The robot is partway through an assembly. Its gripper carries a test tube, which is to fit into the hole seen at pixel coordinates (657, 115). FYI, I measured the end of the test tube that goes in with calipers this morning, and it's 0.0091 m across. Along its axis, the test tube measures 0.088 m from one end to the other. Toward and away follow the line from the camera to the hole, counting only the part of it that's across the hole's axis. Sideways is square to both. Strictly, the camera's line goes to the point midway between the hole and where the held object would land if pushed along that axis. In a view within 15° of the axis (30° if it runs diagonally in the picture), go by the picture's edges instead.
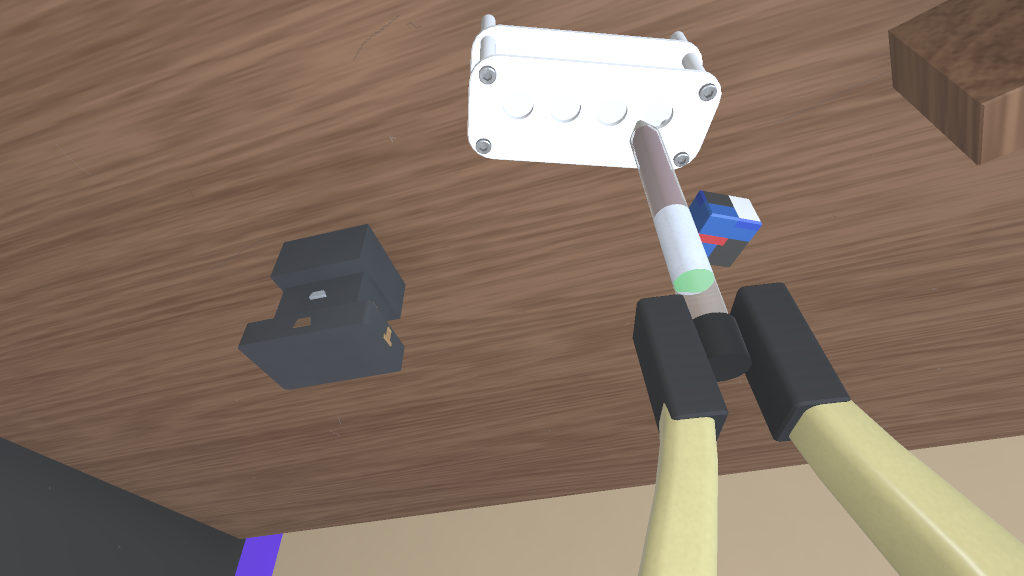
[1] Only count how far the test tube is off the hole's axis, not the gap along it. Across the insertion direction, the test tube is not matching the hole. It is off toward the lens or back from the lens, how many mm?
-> Toward the lens, 4.4 mm.

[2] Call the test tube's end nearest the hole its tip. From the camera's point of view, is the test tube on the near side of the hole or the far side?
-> The near side.

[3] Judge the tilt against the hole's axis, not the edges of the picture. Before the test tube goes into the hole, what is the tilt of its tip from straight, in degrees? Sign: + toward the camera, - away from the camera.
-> +2°

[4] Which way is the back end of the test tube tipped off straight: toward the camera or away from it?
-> The back end is tipped away from the camera.

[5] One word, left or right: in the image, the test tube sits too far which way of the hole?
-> left
